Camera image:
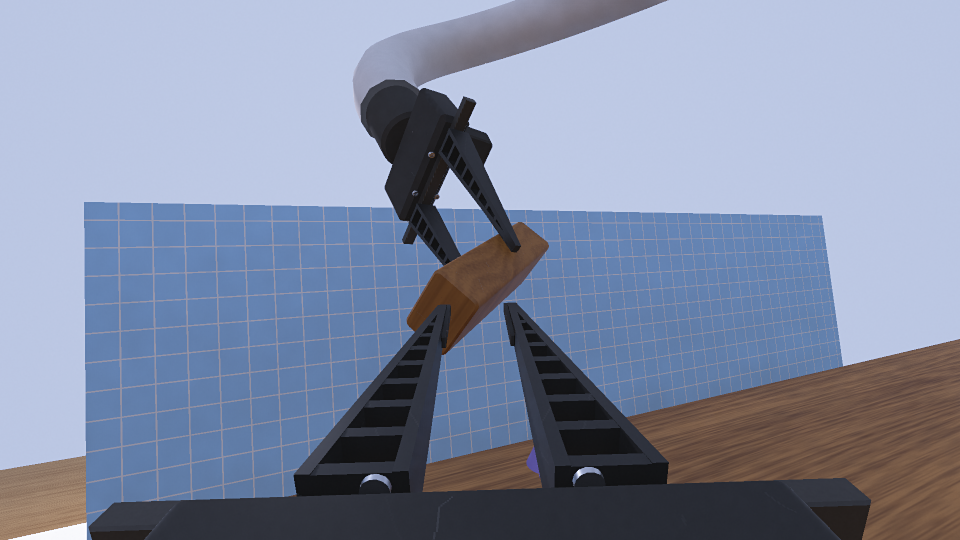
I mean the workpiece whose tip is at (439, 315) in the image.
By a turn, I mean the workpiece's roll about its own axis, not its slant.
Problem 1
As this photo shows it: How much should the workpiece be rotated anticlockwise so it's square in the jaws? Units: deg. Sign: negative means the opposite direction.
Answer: 3
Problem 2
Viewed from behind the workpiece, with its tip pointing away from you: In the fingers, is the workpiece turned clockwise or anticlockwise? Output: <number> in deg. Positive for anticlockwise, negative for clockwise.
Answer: 3
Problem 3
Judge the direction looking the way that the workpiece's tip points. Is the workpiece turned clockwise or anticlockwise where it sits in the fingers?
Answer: anticlockwise
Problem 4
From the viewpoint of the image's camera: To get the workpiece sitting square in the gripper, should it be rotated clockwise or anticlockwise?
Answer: anticlockwise
